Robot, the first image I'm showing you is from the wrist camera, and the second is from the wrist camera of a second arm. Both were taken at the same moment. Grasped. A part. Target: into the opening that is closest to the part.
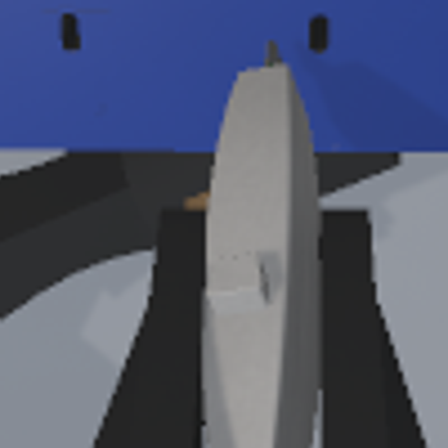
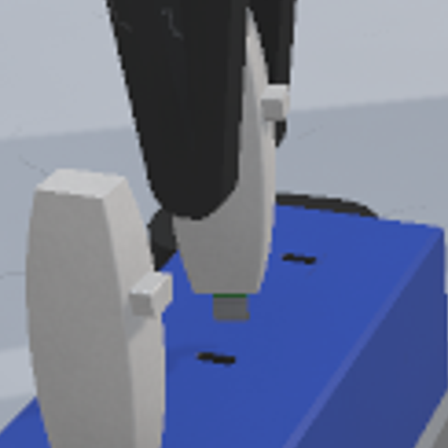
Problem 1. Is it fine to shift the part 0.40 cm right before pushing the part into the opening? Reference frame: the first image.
No. Twist the part 15 degrees clockwise, as seen from its back end. Then make that move, and guide it straight in.

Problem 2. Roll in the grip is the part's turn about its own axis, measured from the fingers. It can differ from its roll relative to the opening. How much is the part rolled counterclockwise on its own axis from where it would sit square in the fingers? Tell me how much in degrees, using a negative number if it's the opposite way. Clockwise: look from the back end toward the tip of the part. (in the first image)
15

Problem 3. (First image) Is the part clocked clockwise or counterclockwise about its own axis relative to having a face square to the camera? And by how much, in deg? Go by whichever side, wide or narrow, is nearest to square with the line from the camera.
Unclear from this view: probably between 7 degrees clockwise and 26 degrees counterclockwise. I'd look again from closer, or from another side.

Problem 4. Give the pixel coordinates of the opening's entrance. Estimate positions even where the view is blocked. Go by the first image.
[319, 33]

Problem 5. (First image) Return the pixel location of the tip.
[275, 55]

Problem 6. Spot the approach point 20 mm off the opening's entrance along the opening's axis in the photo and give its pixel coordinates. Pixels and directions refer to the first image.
[321, 224]

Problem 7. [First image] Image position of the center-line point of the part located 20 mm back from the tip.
[266, 253]

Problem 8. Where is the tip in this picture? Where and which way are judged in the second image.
[231, 319]

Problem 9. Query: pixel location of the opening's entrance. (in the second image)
[216, 358]

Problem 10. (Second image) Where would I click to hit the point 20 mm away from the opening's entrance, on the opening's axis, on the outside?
[203, 200]

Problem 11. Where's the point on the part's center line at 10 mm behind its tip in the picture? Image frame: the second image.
[226, 241]

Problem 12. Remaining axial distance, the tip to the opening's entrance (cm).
0.27 cm

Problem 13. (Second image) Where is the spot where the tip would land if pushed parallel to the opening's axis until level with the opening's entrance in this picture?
[233, 339]

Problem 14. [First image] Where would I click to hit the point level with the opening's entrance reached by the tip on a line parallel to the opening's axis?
[276, 32]

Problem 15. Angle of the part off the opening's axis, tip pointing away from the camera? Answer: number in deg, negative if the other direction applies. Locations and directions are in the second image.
-1
